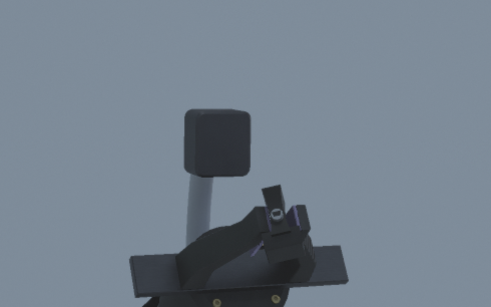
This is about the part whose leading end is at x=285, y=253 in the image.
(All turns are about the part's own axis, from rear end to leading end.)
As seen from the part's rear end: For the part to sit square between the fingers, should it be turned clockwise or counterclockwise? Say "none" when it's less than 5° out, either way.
Counterclockwise

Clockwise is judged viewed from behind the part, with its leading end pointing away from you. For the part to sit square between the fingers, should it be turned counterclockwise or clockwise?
Counterclockwise

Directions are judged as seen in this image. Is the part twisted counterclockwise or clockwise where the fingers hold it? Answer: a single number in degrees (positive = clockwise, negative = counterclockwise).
-26

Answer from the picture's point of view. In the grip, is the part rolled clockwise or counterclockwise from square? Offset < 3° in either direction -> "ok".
Counterclockwise
